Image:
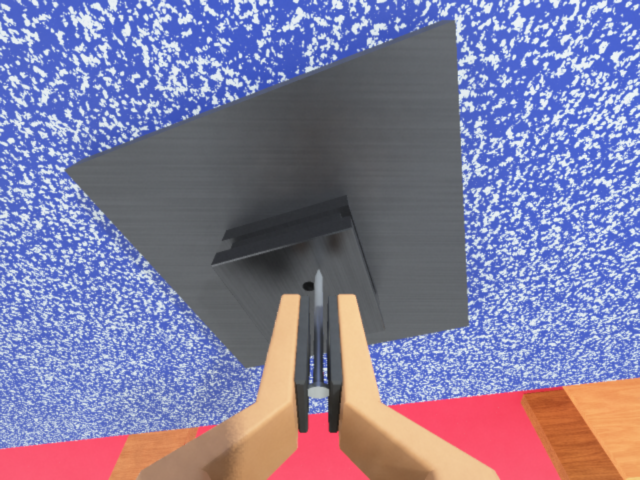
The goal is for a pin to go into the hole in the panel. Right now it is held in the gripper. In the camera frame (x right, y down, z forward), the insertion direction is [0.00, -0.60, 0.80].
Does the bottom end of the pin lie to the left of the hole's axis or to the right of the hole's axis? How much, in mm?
right, 3.1 mm
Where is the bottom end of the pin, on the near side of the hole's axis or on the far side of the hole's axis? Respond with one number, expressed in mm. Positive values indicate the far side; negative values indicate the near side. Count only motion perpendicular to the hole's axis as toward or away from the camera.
-8.1
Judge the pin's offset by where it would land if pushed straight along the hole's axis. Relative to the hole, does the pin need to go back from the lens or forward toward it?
Back from the lens, 8.1 mm.
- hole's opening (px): (309, 286)
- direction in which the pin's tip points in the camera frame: [0.00, -0.60, 0.80]
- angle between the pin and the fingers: 2 deg
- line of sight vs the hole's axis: 46 deg
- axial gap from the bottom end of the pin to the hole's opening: 0.2 mm
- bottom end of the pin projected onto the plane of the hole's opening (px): (318, 269)
